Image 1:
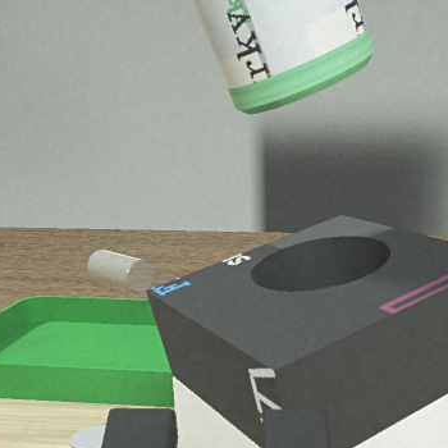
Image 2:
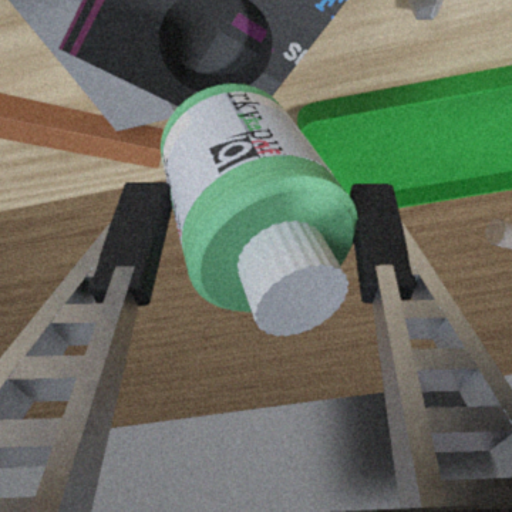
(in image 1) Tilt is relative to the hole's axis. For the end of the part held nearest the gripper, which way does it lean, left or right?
left

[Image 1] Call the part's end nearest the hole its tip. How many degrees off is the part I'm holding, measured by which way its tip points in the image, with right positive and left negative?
11°

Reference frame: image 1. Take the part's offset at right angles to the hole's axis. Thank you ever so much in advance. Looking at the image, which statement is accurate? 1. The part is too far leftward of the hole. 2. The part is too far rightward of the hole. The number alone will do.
2

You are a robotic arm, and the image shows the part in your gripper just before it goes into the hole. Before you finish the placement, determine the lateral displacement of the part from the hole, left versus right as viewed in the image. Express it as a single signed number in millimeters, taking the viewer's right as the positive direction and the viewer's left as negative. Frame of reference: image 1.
+3.7 mm

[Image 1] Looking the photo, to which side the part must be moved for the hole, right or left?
Left

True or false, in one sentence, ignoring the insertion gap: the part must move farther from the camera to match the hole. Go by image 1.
False, it must not move farther from the camera.

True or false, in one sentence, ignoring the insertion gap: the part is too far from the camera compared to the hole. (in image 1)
True, it is too far from the camera.

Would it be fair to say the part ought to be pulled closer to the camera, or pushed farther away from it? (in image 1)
pulled
